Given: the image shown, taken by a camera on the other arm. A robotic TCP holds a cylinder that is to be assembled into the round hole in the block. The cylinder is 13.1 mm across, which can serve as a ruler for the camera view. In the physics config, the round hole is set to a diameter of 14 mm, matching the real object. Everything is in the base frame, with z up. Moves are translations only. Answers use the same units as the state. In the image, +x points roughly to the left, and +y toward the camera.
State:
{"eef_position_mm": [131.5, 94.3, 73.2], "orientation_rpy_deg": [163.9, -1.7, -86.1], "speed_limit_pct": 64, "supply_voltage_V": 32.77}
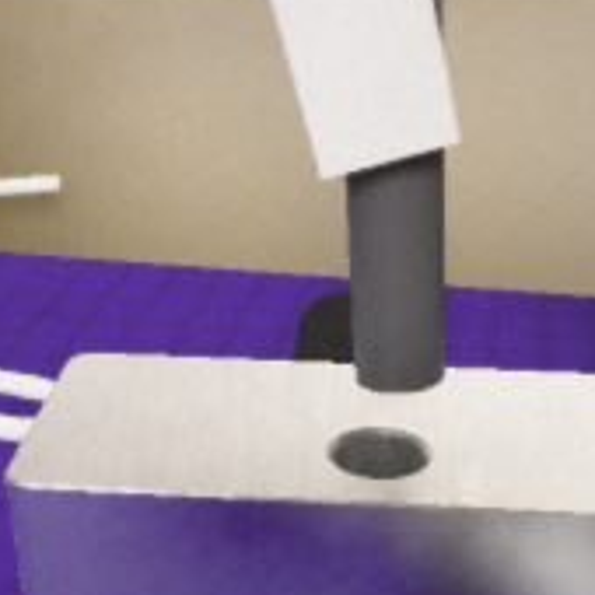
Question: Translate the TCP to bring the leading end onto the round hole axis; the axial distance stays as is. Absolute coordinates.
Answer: [133.8, 97.1, 73.2]

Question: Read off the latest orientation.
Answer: [163.9, -1.7, -86.1]

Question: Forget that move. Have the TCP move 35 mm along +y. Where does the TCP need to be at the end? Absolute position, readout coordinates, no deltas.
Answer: [131.5, 129.3, 73.2]
